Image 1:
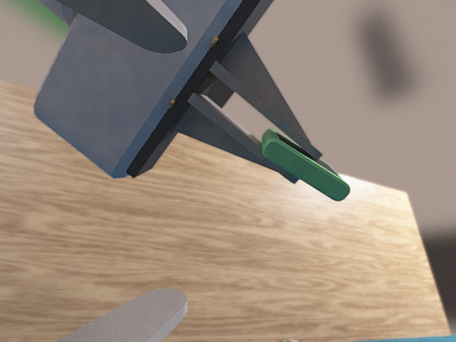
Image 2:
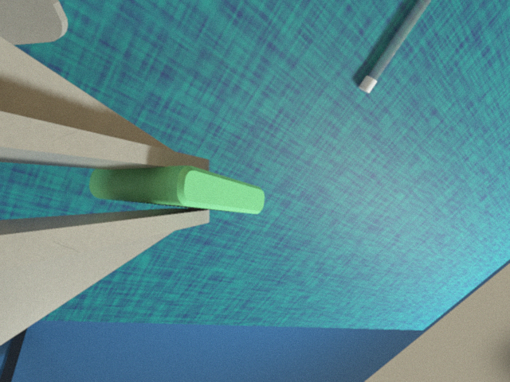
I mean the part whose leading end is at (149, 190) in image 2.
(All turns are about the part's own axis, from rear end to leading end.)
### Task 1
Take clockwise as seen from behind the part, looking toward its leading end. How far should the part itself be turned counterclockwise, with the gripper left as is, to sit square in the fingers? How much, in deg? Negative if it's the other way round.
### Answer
7
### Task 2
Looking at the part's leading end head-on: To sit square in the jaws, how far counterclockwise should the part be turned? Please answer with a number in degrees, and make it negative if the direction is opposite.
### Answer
-7
